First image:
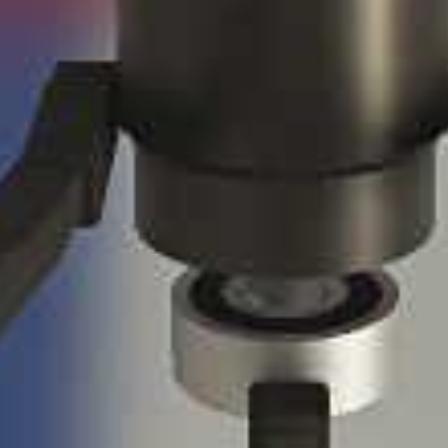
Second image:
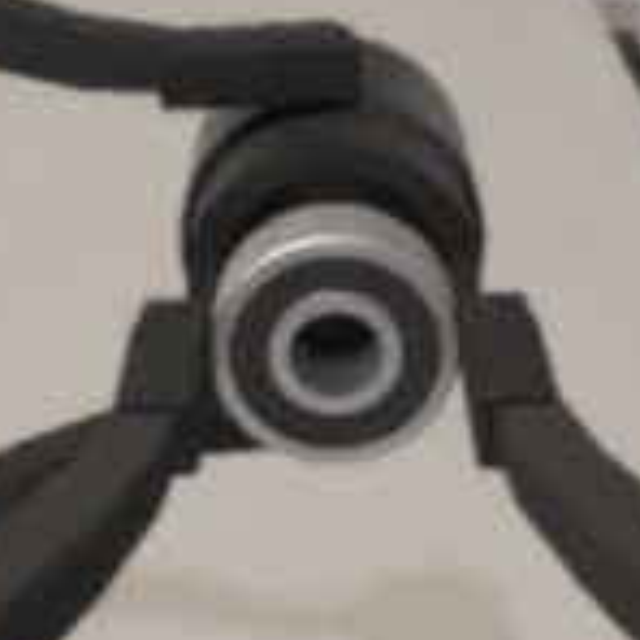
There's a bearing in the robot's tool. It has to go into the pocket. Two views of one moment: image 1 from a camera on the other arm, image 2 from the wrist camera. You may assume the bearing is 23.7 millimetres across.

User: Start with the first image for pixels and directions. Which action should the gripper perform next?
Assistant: It's lined up and straight, so slide it straight in.
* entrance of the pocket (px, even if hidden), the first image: (285, 218)
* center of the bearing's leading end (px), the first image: (285, 290)
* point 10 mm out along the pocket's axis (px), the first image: (285, 308)
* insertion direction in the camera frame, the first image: [0.00, -0.98, -0.21]
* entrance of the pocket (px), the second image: (333, 284)
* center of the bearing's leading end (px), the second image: (334, 316)
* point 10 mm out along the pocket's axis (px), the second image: (334, 325)
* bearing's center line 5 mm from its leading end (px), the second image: (335, 338)
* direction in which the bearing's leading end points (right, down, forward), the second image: [-0.02, -0.37, 0.93]
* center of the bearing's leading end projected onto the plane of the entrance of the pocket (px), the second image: (333, 284)
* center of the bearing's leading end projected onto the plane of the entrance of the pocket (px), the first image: (285, 217)
